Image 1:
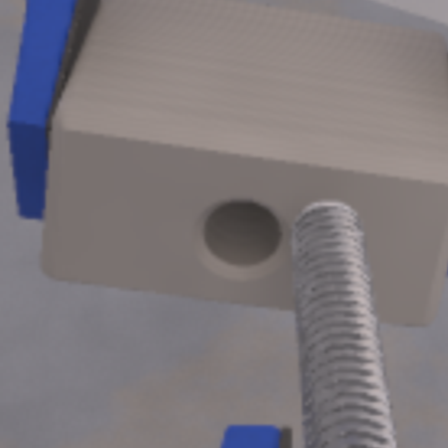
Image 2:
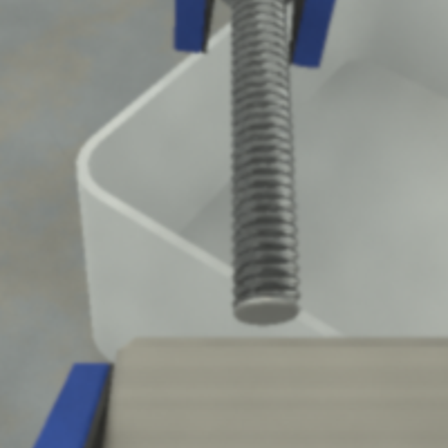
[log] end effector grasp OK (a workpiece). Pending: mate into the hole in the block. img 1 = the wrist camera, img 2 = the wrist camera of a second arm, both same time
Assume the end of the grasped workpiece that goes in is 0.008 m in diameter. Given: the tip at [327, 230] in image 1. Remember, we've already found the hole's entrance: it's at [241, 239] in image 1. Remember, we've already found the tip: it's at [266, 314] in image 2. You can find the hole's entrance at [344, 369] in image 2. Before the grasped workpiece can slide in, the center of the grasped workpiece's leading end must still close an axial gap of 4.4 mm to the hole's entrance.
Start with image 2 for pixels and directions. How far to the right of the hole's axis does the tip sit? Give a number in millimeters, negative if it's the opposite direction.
-9
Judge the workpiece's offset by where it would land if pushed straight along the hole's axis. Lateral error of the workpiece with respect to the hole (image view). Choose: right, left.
Left
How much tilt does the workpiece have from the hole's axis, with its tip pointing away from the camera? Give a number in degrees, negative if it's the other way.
1.3
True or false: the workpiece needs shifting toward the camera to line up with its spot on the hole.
False
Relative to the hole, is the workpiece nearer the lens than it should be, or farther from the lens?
Nearer
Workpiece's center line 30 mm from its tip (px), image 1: [348, 422]
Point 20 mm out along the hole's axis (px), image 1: [227, 357]
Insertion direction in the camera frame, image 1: [-0.03, -0.44, 0.90]
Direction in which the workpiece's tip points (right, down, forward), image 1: [-0.10, -0.43, 0.90]
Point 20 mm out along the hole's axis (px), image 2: [343, 213]
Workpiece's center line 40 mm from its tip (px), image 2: [259, 33]
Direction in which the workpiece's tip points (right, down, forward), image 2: [0.07, 0.83, -0.55]
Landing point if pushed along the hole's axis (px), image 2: [265, 352]
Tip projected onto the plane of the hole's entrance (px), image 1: [327, 207]
